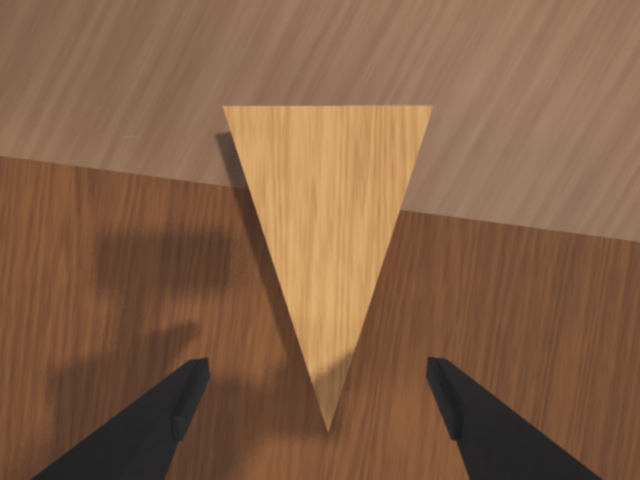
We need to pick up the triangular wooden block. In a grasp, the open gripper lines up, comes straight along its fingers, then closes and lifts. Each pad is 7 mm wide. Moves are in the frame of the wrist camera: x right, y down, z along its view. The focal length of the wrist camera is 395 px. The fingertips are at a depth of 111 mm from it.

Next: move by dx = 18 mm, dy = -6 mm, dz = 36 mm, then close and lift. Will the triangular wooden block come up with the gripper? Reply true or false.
false

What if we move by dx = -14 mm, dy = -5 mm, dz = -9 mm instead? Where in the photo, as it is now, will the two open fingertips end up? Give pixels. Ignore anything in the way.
(147, 358) and (381, 357)
